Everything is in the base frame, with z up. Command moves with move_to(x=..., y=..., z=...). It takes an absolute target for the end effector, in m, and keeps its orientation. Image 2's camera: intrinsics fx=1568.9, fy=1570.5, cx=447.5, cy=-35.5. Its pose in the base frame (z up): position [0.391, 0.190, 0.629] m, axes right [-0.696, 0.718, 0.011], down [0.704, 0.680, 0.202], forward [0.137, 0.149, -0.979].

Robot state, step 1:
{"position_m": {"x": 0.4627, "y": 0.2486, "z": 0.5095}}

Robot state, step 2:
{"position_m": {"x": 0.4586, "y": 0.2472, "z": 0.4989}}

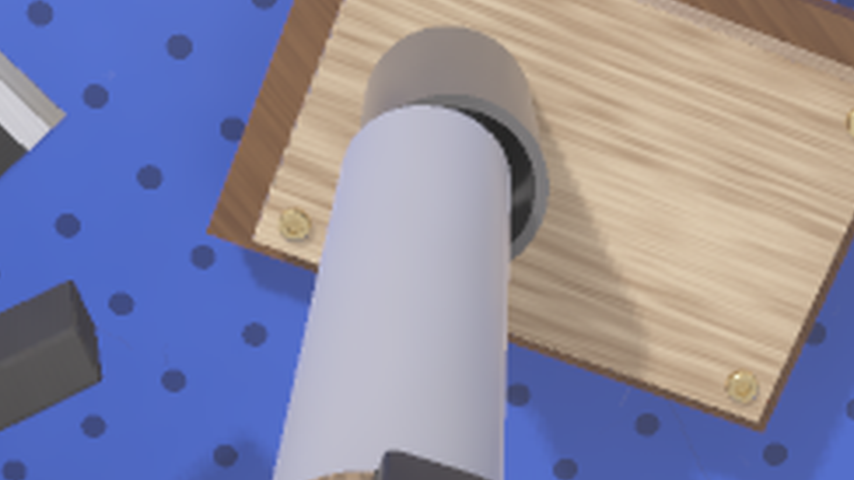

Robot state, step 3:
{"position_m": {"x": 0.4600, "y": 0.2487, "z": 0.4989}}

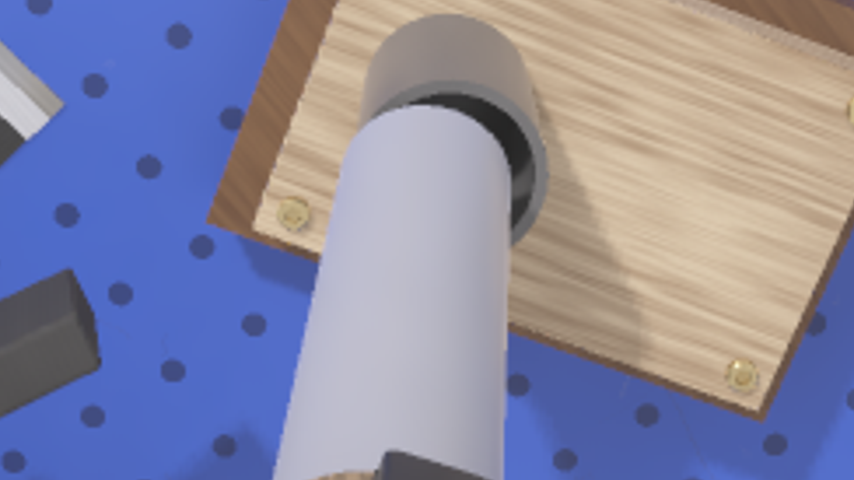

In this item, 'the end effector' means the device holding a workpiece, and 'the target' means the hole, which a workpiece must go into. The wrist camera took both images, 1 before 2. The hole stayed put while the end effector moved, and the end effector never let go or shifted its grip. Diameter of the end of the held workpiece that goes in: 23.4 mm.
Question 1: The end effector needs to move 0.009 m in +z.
move_to(x=0.4600, y=0.2487, z=0.5079)
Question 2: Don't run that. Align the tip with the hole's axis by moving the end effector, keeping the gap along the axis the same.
move_to(x=0.4585, y=0.2518, z=0.4989)
